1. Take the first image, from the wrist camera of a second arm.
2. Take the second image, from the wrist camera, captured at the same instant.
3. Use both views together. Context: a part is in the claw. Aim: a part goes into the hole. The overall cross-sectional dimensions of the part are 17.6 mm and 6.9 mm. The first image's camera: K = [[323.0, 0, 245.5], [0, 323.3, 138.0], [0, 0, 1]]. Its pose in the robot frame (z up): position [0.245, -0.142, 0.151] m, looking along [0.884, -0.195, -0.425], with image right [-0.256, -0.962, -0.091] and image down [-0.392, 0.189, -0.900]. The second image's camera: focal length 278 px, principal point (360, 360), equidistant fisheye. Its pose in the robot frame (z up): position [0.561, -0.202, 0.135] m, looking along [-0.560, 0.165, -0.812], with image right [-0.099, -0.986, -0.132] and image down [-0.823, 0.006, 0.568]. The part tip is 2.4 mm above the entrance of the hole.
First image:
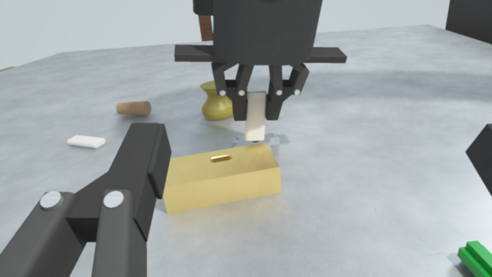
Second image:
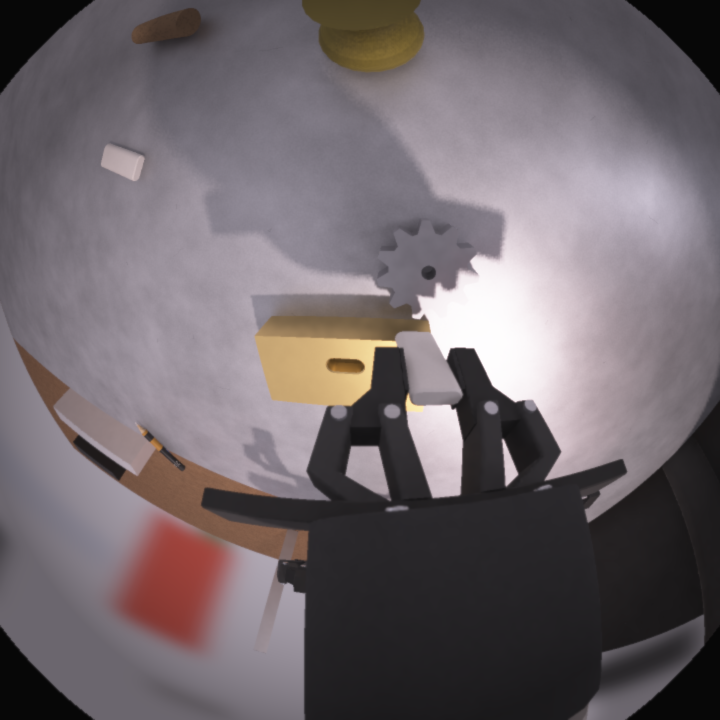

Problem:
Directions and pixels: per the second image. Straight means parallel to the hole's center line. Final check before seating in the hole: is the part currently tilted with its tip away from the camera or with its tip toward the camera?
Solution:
It is tilted with its tip 5° away from the camera.

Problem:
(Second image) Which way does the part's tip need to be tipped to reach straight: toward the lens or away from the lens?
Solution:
Toward the lens, by 5°.

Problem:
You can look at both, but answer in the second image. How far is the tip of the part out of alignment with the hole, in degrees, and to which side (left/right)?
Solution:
7 degrees, left

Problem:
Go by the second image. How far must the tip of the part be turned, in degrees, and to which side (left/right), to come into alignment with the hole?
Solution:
7 degrees, right

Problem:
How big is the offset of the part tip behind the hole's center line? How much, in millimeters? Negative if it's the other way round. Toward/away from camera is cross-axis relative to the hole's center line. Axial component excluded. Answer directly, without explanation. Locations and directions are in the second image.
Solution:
-23.3

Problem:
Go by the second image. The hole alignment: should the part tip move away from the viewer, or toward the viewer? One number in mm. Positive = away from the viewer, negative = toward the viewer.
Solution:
23.3
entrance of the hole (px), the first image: (220, 158)
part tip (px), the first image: (254, 139)
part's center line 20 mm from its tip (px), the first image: (255, 118)
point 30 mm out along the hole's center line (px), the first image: (216, 125)
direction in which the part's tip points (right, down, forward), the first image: [-0.03, 0.94, 0.33]
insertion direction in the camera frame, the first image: [0.09, 0.90, 0.43]
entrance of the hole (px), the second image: (345, 366)
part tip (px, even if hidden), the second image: (414, 337)
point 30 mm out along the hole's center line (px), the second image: (332, 407)
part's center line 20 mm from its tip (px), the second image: (423, 360)
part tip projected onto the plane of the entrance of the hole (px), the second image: (414, 335)
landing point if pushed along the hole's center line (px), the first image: (254, 142)
